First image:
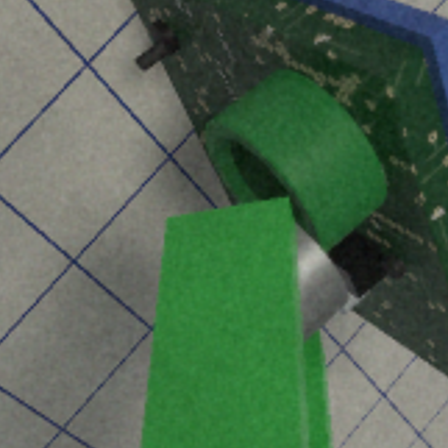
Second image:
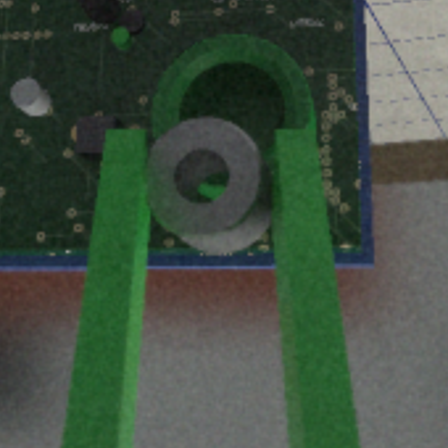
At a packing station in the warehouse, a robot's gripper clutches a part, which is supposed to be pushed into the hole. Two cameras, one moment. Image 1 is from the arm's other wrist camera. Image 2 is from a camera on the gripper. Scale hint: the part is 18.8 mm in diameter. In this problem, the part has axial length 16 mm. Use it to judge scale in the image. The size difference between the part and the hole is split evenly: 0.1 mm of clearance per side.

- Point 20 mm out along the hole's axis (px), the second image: [211, 73]
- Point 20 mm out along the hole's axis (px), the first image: [166, 270]
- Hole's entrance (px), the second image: [230, 109]
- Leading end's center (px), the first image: [304, 256]
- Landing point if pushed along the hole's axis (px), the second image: [225, 202]
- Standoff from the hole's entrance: 4.7 mm
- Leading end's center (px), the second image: [221, 196]
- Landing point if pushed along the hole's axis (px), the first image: [326, 237]
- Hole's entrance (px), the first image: [260, 193]

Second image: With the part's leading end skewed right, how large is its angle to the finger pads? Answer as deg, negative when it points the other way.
12

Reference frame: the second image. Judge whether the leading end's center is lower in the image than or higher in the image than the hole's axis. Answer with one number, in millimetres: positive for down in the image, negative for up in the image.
16.5
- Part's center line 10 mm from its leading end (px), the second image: [208, 184]

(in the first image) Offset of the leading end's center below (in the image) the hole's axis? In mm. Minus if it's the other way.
12.0
